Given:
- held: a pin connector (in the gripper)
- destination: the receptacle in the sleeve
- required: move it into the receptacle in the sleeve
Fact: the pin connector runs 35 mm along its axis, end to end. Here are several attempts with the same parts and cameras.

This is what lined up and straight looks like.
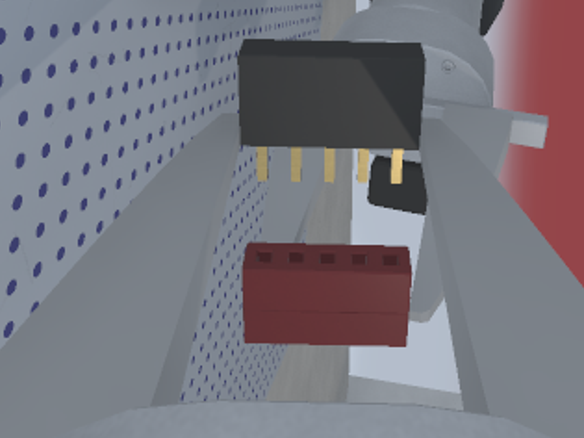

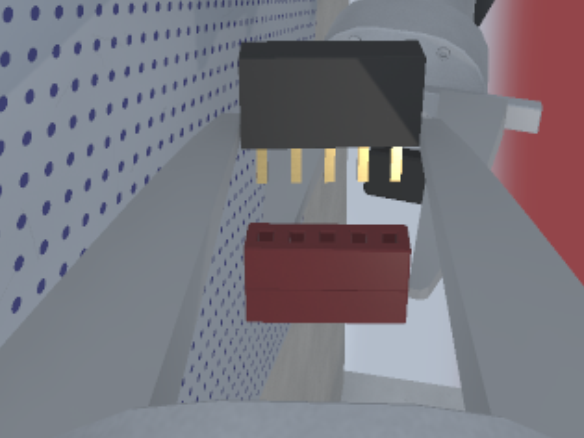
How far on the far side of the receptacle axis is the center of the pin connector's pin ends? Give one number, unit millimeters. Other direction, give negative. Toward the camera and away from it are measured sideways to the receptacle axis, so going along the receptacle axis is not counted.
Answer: -4
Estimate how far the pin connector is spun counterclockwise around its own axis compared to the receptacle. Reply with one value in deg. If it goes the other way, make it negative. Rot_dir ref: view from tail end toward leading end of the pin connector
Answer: 3.6
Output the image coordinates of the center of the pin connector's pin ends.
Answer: [329, 179]

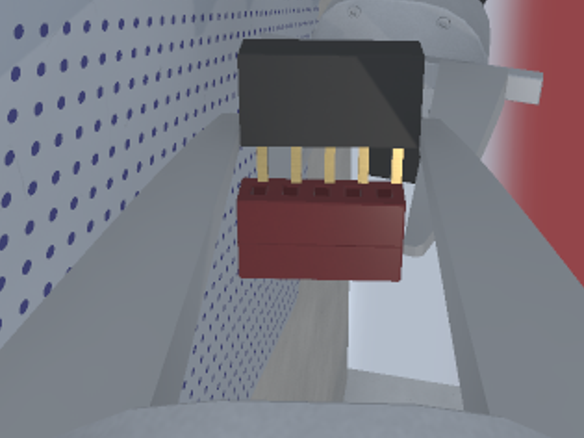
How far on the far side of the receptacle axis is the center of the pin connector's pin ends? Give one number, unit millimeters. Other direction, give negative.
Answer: -7
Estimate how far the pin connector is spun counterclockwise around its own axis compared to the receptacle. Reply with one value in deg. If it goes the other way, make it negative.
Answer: 0.7
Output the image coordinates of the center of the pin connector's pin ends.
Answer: [329, 180]

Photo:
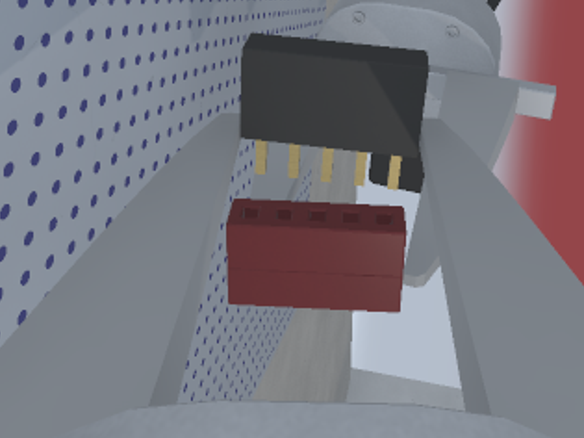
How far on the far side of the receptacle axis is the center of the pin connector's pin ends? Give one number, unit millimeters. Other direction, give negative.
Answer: 4
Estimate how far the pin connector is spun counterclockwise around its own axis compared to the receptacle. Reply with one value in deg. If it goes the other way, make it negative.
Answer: -3.4
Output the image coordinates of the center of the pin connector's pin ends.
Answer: [326, 178]
